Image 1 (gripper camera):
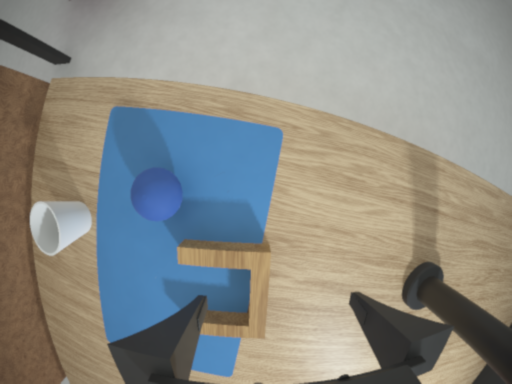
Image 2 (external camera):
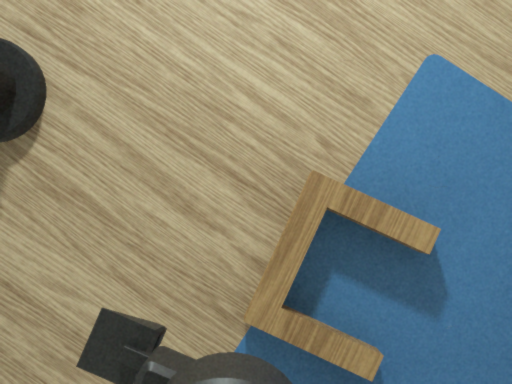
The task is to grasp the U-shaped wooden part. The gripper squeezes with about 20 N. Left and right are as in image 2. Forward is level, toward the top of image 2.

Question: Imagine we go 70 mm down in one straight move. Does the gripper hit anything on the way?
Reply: No
